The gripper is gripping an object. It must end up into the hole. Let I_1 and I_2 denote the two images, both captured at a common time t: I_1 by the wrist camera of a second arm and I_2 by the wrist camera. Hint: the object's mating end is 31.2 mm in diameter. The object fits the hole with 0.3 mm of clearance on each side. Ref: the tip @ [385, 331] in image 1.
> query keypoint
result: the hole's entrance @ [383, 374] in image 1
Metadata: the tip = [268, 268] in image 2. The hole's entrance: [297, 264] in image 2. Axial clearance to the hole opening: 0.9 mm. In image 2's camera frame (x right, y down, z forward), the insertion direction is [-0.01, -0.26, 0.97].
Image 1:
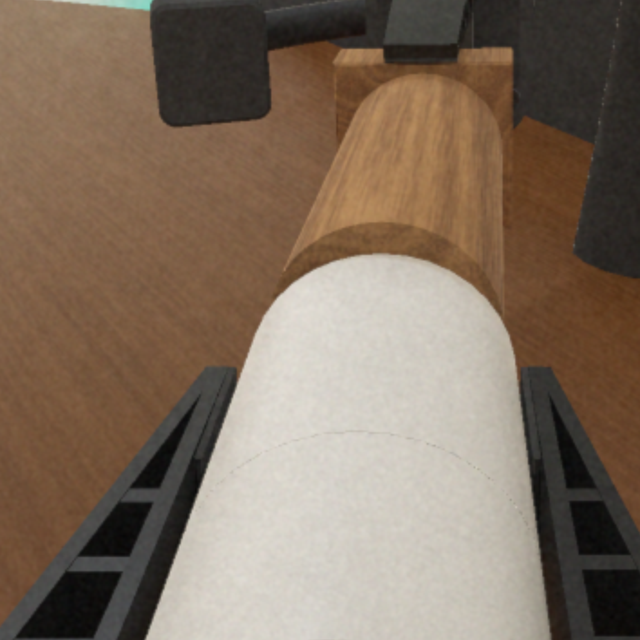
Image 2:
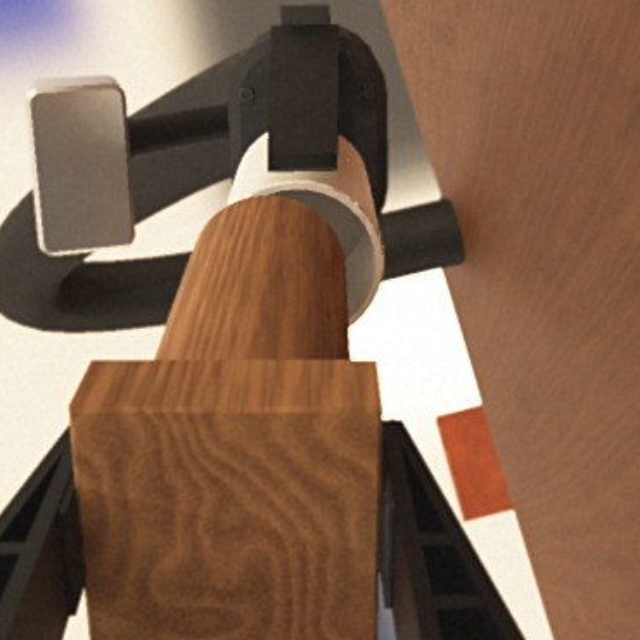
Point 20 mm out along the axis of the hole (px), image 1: [390, 305]
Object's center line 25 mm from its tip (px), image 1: [402, 251]
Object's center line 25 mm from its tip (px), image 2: [261, 320]
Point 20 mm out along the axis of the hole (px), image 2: [295, 299]
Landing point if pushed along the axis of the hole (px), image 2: [268, 267]
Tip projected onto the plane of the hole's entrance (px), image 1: [385, 334]
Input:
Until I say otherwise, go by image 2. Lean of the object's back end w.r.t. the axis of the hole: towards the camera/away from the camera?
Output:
Away
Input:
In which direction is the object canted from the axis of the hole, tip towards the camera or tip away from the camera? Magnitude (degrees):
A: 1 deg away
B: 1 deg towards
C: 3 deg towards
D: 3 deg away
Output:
C
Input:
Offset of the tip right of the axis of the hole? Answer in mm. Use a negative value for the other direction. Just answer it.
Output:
-5.8
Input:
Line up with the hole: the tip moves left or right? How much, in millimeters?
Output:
5.8 mm right
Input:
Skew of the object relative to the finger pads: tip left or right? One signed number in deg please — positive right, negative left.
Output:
2
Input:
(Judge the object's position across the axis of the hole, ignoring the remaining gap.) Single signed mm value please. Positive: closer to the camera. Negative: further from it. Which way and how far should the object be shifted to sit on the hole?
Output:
1.2
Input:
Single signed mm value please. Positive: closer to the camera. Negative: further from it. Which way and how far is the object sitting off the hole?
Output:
-1.2
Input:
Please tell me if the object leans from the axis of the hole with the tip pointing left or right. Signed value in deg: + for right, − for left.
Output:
0
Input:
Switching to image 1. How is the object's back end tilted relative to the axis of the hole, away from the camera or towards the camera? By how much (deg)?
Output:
1 deg towards
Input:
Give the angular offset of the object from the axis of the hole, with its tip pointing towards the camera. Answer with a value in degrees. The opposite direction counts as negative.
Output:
-1
